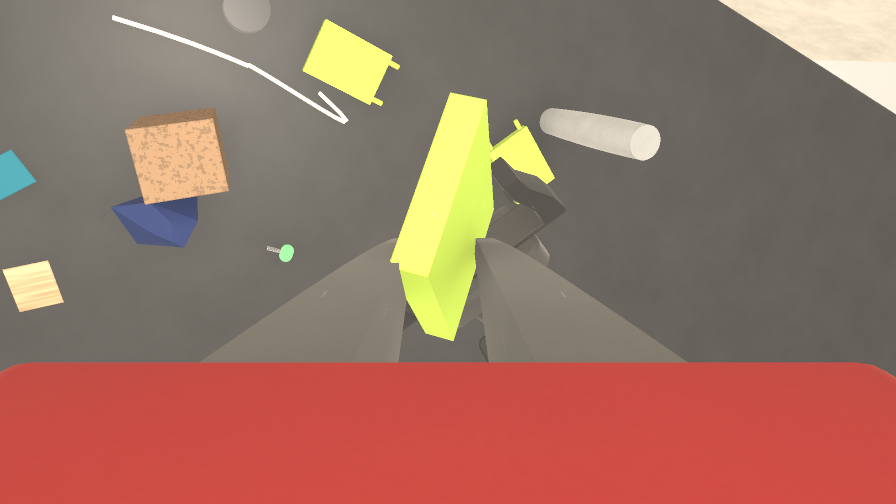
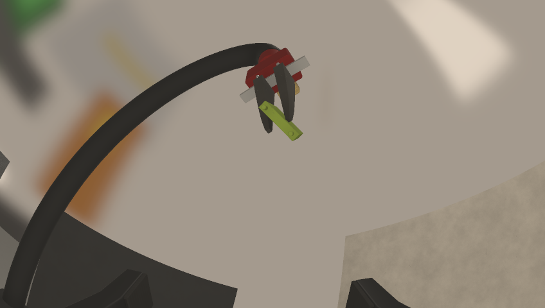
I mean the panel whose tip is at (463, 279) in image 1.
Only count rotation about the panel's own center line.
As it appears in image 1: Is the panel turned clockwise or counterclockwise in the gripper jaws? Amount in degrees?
Clockwise, 17°

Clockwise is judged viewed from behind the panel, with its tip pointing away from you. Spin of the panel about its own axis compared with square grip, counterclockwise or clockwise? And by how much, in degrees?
Clockwise, 17°

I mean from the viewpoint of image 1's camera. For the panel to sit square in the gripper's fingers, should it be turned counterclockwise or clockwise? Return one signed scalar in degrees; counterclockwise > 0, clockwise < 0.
17

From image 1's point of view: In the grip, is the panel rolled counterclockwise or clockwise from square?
Clockwise
